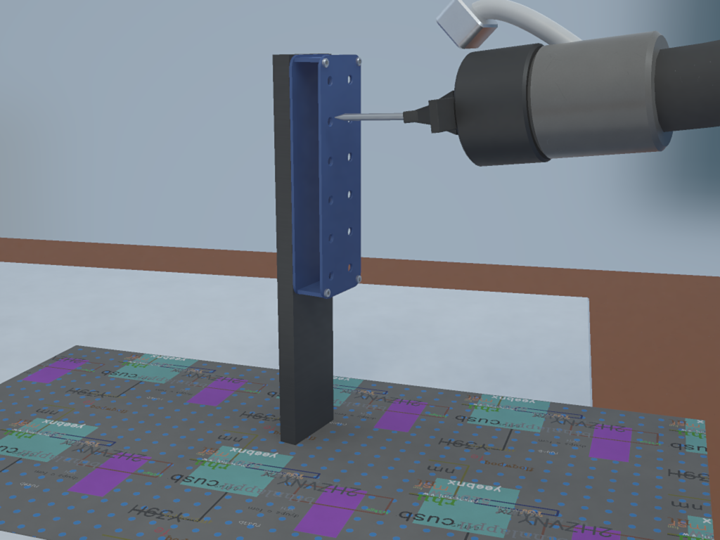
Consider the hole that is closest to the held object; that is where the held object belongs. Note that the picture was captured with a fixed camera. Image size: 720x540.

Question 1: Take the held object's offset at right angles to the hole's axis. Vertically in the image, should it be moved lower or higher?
Lower

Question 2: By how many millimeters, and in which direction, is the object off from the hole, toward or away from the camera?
6.6 mm toward the camera

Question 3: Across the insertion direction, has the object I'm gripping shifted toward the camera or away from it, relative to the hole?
It has shifted toward the camera.

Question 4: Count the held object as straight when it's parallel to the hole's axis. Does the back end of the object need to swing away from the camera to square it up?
No

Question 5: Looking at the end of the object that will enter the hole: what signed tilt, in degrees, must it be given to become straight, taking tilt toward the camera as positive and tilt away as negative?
-10°

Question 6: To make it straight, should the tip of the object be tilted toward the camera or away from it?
The tip should be tilted 10° away from the camera.

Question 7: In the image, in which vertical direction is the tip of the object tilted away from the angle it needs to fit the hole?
Down

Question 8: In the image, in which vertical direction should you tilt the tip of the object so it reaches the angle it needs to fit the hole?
Up

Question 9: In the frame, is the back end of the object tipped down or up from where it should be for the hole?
up
